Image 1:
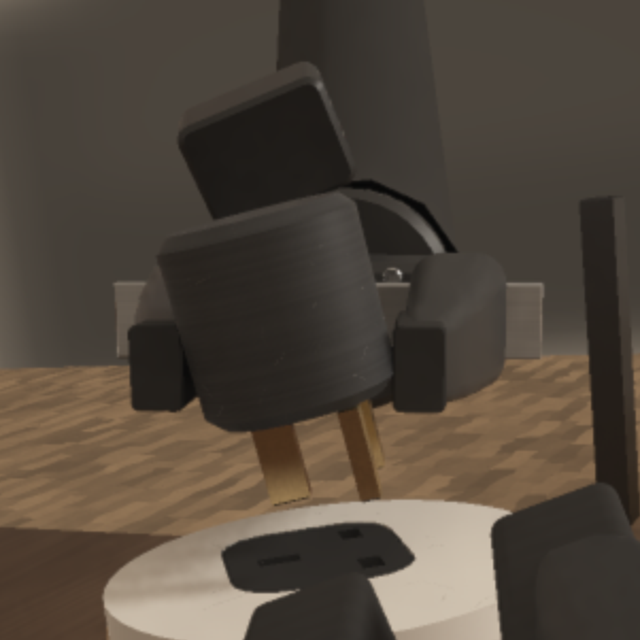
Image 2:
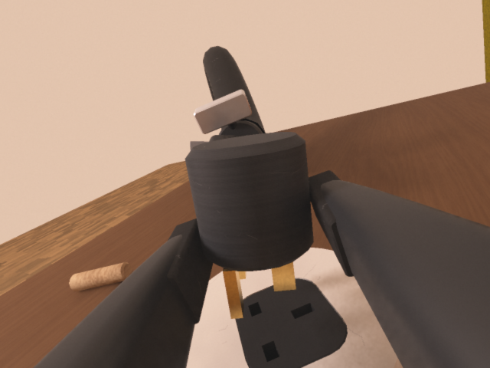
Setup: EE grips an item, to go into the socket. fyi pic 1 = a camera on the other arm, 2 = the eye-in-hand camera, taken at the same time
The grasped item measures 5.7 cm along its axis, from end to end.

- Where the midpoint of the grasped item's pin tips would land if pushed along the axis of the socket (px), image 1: [335, 554]
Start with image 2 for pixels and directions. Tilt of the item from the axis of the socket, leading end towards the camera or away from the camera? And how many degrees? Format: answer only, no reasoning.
1 deg towards
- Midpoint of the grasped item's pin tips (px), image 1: [328, 491]
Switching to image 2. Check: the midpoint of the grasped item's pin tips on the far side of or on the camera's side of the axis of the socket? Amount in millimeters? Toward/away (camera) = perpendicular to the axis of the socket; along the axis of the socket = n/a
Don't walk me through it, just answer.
2 mm to the far side
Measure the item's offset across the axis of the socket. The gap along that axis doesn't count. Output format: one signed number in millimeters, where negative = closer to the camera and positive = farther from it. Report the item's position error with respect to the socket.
2
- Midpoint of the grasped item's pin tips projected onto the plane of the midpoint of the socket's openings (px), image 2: [273, 318]
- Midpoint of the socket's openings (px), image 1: [315, 554]
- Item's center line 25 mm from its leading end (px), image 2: [256, 229]
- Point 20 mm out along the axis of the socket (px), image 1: [304, 459]
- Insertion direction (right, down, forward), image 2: [0.28, 0.92, 0.27]
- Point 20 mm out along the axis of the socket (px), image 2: [271, 274]
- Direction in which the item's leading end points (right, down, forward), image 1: [0.24, 0.93, 0.26]
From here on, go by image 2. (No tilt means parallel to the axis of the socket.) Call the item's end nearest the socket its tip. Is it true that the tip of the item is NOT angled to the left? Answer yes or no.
no
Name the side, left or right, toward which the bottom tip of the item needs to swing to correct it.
right
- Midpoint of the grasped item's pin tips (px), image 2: [264, 290]
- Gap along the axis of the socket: 13 mm
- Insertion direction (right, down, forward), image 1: [0.09, 0.97, 0.24]
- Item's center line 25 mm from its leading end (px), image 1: [296, 373]
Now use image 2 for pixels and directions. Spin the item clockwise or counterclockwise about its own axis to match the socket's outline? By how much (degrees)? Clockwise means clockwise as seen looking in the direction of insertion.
15 deg counterclockwise
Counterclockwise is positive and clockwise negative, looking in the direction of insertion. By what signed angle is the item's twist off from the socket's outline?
-15°
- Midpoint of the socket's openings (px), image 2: [284, 318]
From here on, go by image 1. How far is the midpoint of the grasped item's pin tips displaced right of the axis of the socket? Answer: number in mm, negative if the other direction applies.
4
